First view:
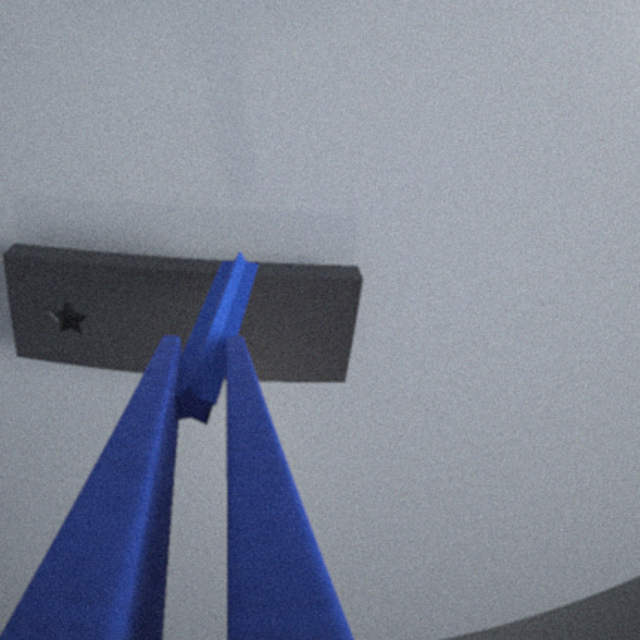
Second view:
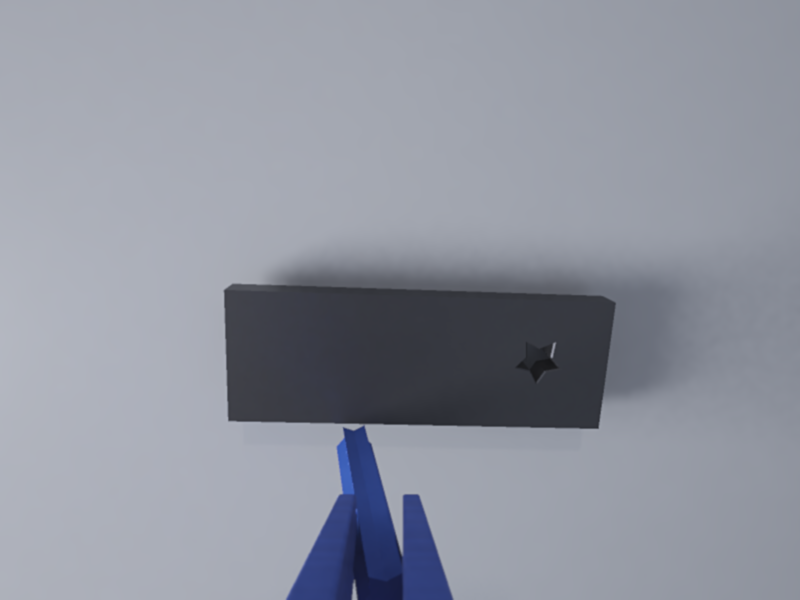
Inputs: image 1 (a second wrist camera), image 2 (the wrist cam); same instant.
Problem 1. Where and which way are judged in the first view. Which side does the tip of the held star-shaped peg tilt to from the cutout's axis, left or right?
right
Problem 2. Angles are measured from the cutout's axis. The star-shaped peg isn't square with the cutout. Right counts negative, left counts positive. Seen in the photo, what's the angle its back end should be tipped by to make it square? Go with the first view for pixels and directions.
-7.4°
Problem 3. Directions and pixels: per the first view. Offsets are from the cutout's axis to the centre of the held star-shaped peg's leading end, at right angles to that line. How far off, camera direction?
28.7 mm too close to the camera.
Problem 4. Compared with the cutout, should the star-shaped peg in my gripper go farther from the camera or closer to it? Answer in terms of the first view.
It should go farther from the camera.
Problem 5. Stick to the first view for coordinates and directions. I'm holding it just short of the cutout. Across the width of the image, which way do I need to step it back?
To the left.
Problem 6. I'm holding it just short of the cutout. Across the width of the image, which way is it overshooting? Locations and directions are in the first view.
To the right.
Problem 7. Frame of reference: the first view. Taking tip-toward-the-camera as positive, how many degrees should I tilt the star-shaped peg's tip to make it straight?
-3.2 degrees
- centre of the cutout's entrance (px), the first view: (68, 319)
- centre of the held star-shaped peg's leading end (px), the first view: (240, 268)
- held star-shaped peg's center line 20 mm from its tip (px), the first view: (222, 317)
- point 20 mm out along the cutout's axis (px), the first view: (41, 368)
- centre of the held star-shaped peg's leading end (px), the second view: (353, 439)
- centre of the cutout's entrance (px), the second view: (538, 361)
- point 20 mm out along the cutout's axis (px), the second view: (572, 399)
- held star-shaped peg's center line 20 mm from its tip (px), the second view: (364, 491)
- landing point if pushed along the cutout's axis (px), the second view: (354, 435)
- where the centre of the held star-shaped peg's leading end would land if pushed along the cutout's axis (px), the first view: (240, 263)
